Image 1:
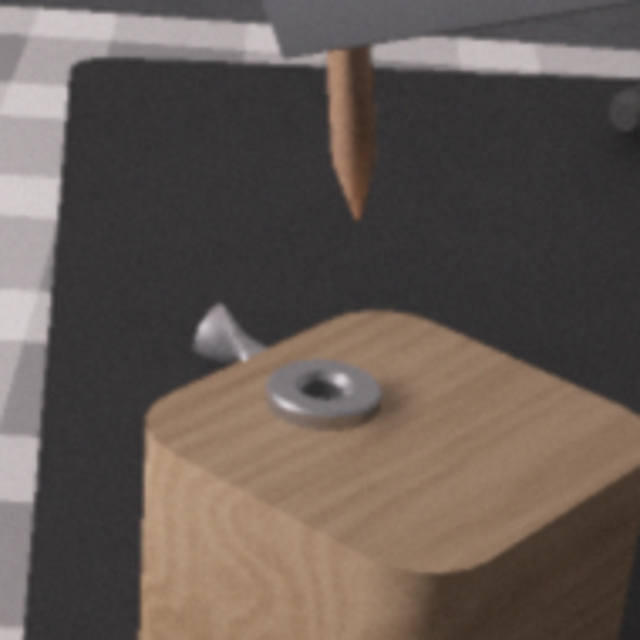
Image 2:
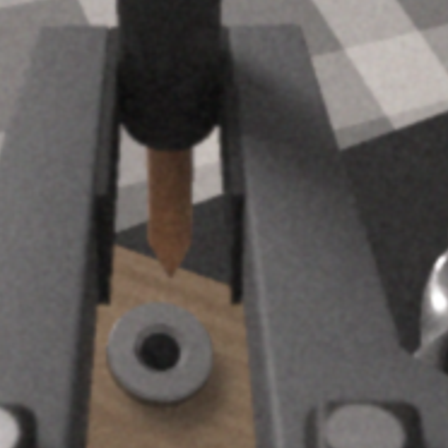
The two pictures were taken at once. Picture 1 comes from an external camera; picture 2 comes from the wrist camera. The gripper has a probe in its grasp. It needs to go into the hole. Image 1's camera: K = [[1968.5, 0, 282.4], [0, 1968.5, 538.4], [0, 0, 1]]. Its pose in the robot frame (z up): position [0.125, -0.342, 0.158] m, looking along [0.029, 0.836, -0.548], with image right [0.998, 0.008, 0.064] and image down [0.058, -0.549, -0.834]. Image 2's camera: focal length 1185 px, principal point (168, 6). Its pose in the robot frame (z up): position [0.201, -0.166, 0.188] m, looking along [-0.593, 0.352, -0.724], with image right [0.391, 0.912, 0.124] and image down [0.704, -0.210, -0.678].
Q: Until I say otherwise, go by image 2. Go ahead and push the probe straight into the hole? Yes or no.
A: No. Swing the probe's top 8° to the right and 3° nearer to the camera, pivoting on its tip. Shift the probe 1 mm to the right and 3 mm further from the camera. Then slide it straight in.
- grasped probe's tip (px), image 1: (357, 216)
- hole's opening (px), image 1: (324, 385)
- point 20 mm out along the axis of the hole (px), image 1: (336, 242)
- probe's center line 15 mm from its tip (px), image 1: (352, 102)
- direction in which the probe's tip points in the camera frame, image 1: [0.07, 0.79, 0.61]
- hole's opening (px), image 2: (161, 348)
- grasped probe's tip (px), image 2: (170, 275)
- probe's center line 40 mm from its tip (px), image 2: (169, 37)
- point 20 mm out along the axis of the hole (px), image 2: (180, 274)
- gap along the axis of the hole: 25 mm
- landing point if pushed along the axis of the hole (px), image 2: (147, 368)
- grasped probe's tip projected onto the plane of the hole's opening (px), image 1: (341, 397)

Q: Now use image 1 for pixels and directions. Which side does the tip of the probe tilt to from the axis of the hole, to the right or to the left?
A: right

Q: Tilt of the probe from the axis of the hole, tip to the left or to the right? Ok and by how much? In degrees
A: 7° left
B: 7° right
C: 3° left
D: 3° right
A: B
